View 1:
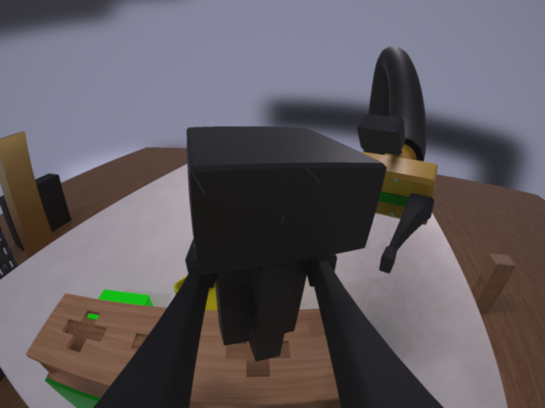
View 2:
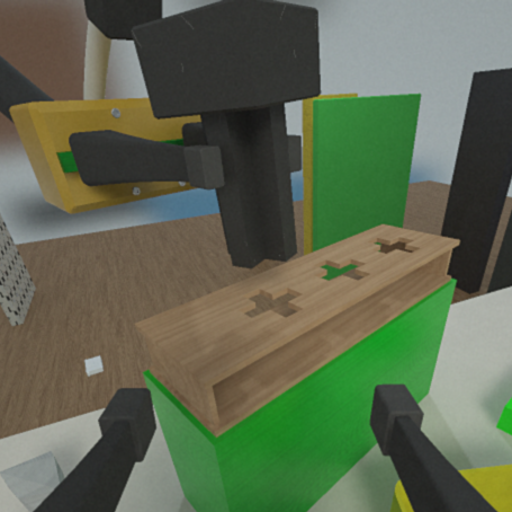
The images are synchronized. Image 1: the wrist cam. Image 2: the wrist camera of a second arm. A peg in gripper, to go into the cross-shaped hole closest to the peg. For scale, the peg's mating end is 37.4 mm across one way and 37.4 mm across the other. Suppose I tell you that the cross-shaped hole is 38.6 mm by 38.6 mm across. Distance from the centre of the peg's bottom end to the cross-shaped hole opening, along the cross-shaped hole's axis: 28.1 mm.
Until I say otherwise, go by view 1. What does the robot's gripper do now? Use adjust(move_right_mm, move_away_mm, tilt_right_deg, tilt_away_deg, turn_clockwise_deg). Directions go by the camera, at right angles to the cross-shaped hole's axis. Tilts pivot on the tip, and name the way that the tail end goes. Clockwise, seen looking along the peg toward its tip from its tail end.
adjust(0.0, 4.9, -4, 1, 16)

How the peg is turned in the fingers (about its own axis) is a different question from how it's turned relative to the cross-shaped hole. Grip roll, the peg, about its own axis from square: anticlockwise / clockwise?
Anticlockwise
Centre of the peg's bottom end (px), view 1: [256, 329]
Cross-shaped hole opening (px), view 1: [257, 350]
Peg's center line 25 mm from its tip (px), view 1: [258, 298]
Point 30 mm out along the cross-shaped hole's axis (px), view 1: [256, 320]
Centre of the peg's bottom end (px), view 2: [262, 253]
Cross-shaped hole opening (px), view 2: [271, 302]
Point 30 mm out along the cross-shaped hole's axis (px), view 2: [267, 251]
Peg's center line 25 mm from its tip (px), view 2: [255, 206]
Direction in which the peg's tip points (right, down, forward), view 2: [0.11, 0.81, 0.58]
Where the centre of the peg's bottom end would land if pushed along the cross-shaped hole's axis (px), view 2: [265, 299]
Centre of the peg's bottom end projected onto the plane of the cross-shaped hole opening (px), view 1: [258, 356]

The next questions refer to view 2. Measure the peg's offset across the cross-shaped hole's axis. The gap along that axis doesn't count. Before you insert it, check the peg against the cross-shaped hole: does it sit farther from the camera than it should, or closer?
Farther

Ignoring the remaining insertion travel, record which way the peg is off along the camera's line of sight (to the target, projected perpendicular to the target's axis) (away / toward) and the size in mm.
Away, 3.6 mm
